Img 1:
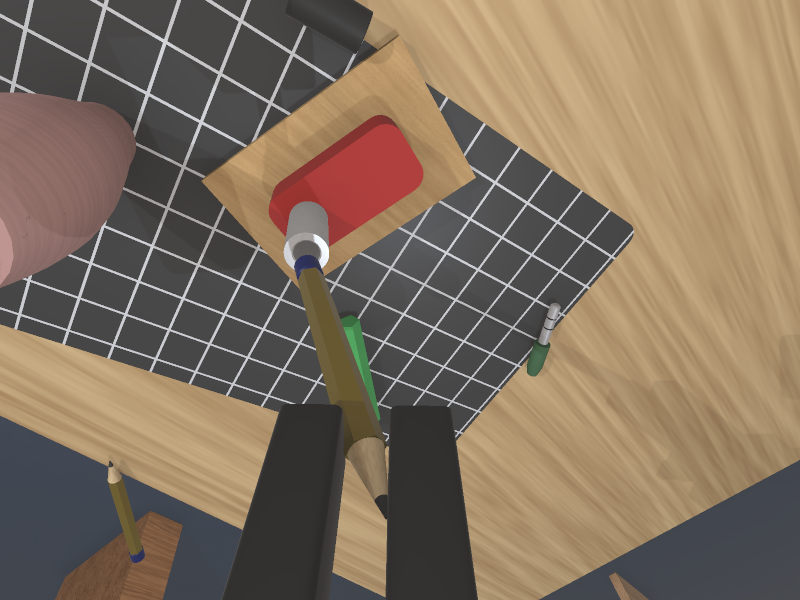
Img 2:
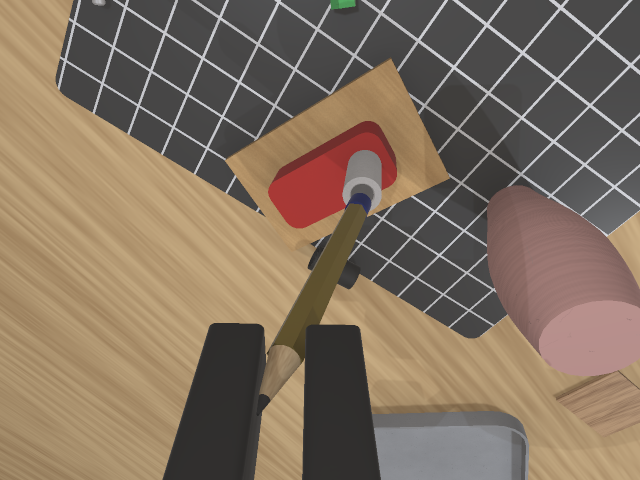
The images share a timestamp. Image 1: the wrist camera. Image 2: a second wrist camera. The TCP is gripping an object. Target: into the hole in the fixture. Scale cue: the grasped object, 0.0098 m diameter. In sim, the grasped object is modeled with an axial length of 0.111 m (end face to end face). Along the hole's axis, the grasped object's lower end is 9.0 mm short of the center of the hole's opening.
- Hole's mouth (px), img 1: (306, 253)
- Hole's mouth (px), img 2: (362, 195)
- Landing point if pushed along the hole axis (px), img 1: (307, 255)
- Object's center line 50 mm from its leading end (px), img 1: (330, 339)
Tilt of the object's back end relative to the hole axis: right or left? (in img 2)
Left
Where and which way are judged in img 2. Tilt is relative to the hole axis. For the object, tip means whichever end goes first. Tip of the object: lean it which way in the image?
Left
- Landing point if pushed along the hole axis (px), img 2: (361, 193)
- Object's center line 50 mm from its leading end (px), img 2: (330, 263)
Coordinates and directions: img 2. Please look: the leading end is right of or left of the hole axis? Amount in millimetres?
Left, 0.2 mm
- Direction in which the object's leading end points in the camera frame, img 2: [0.29, -0.48, 0.83]
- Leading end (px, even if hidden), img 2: (360, 202)
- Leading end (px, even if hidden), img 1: (306, 265)
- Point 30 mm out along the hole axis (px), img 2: (359, 227)
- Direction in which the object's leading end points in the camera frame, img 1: [-0.30, -0.51, 0.81]
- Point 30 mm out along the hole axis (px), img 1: (304, 290)
